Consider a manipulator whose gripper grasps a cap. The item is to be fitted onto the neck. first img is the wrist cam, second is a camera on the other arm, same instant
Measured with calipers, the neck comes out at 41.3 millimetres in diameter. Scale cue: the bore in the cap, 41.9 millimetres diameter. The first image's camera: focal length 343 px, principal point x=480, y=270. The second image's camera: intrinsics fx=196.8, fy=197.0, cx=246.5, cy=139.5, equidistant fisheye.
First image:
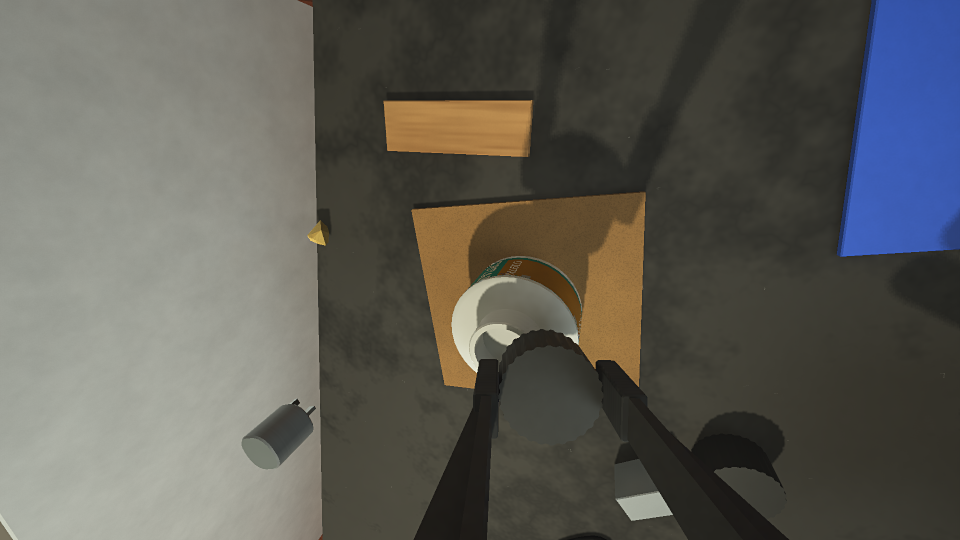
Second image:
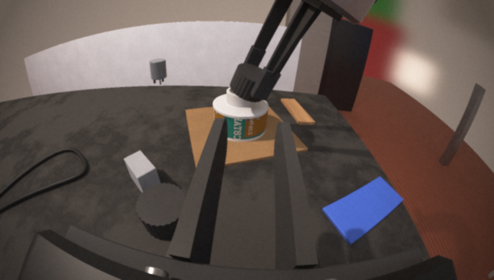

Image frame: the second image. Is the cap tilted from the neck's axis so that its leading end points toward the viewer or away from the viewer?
away
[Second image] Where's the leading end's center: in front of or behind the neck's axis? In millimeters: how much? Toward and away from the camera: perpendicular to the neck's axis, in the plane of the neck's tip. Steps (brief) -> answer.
The second image: leading end at x=246, y=90, neck at x=241, y=90
The first image: leading end at x=543, y=372, neck at x=503, y=355
Let g be the gap along the axis, d the offset away from the second image's camera, and s the offset to the right in the second image
s ≈ 6.6 mm
In the second image it looks 0.6 mm out along the axis: 0.93 g + 0.36 d = 0.6
In the first image it looks 22.0 mm across the axis (right is positive): -0.99 d - 0.1 s = 22.0
Solving: g = 9.5 mm, d = -22.9 mm
Answer: in front, 22.9 mm
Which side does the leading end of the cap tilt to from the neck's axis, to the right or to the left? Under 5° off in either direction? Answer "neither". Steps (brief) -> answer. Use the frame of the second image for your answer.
Leading end at x=246, y=90
20 mm back along its center line: x=253, y=77
If it were straight, that would be at x=248, y=75
The difference has a component of 5.4 px to the right
At about 0.84 px/mm, that's 5.4 / 0.84 = 6.4 mm
Its back end leans asin(6.4 / 20) = 19° that way, so its leading end points to the left
Answer: left
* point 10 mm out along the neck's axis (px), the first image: x=498, y=366
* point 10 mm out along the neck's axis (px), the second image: x=242, y=83
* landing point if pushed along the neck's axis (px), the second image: x=246, y=97
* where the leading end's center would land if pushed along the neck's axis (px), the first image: x=545, y=361
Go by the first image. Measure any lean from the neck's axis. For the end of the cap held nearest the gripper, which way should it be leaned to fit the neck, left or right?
left
